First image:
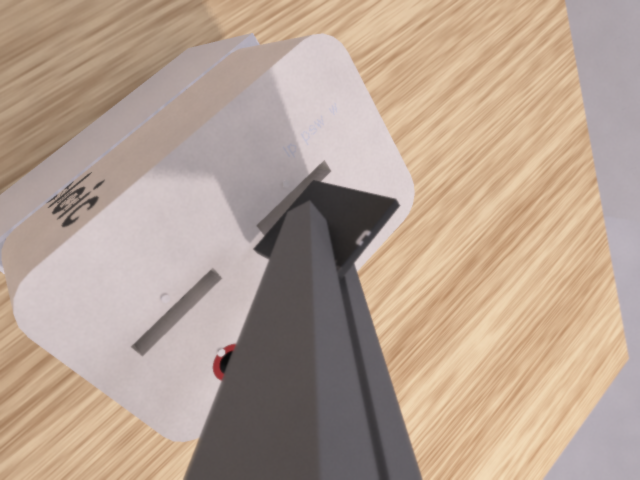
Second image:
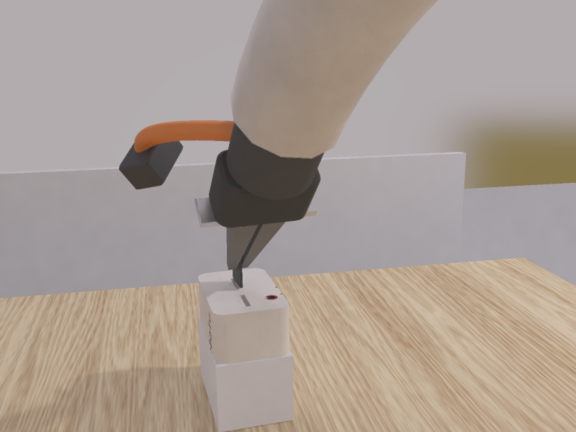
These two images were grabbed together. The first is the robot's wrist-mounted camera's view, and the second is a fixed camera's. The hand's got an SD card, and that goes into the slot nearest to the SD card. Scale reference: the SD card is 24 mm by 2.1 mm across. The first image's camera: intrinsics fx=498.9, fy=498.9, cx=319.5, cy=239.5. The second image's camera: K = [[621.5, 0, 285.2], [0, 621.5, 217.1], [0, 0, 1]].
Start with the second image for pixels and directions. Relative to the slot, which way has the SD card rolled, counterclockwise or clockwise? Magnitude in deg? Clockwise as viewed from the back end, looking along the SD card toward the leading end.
5.1° counterclockwise
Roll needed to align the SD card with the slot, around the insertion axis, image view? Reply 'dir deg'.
cw 5.1
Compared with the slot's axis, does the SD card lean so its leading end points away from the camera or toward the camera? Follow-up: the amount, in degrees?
0.0°
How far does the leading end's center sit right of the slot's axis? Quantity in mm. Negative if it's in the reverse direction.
2
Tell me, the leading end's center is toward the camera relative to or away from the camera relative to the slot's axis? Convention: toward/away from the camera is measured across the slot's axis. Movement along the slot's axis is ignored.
toward
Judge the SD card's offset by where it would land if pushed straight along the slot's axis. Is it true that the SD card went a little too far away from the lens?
No
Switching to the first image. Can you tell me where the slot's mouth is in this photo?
(295, 197)
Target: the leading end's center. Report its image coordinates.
(285, 216)
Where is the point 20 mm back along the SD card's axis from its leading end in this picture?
(331, 232)
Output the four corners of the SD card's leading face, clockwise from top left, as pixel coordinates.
(312, 179), (317, 185), (257, 253), (252, 248)
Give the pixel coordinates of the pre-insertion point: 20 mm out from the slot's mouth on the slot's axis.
(340, 210)
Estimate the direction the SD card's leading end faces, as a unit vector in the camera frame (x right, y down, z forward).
[-0.56, -0.22, 0.80]
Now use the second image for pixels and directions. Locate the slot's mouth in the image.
(235, 283)
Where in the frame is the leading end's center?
(237, 283)
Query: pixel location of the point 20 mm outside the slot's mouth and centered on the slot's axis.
(234, 261)
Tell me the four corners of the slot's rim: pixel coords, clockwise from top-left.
(230, 278), (235, 278), (240, 288), (236, 288)
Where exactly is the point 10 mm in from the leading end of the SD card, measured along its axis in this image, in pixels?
(237, 272)
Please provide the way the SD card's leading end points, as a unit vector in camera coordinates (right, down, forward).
[0.01, 0.97, 0.25]
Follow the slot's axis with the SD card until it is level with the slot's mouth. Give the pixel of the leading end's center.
(237, 285)
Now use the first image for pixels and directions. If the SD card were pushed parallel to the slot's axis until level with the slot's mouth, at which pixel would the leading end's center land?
(281, 214)
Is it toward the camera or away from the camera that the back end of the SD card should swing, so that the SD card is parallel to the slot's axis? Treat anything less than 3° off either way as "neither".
neither
